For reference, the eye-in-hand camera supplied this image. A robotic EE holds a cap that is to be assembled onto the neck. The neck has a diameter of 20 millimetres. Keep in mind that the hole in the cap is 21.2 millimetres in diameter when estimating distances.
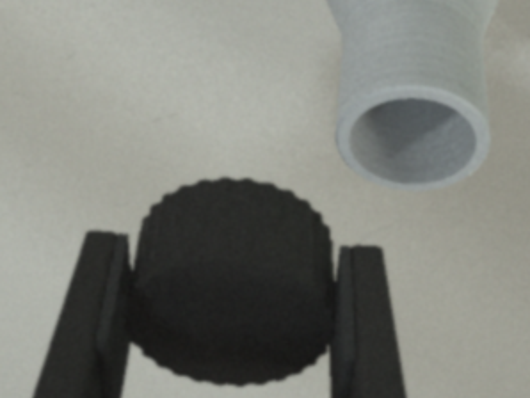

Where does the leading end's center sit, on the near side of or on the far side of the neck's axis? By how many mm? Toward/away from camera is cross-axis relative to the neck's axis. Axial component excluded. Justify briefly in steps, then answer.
Leading end at (235, 244), neck at (411, 143)
Gap along the axis ≈ 9.7 mm
Pushed straight on, it lands at (245, 188)
Its miss has a component of 61.9 px to the far side
Scale that way ≈ 4.89 px/mm
Offset = 61.9 / 4.89 = 12.7 mm
=> 12.7 mm to the far side
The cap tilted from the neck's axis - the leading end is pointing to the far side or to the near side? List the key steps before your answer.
If it were straight, the cap would be seen about 54° from end-on
It's seen about 50° from end-on
Its back end leans 54 - 50 = 4° to the near side, so its leading end points to the far side
=> Far side
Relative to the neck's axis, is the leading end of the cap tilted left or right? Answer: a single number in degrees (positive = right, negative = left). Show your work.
Leading end at (235, 244)
10 mm back along its center line: (230, 307)
If it were straight, that would be at (224, 309)
The difference has a component of 6.2 px right
At about 7.95 px/mm, that's 6.2 / 7.95 = 0.8 mm
Its back end leans asin(0.8 / 10) = 5° that way, so its leading end points left
=> -5
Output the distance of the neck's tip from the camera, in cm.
12.3 cm
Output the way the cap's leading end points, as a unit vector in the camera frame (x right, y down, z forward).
[0.05, -0.62, 0.78]
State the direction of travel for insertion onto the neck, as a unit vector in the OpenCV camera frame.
[0.12, -0.66, 0.74]
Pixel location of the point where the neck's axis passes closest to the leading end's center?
(412, 201)
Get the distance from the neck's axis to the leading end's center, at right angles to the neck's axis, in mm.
25.3
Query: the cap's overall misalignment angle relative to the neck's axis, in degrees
6
